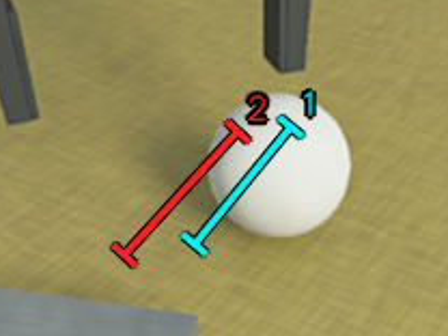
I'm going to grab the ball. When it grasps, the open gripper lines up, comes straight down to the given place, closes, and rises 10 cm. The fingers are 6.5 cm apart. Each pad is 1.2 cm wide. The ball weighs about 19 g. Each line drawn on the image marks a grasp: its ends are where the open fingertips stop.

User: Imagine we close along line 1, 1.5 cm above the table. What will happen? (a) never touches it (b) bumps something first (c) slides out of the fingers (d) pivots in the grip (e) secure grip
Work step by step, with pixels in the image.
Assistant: Open fingertips: (194, 244) and (290, 127)
Way in: clear.
The fingers overlap it by 2.4 cm from their tips.
Width at the pads: 3.7 cm
Once gripped, the pads press on it about 10° from head-on.
Weight: about 19 g
Center of mass: (278, 166), 0.9 cm horizontally from the middle of where it's gripped
The pads can hold that.
Answer: e
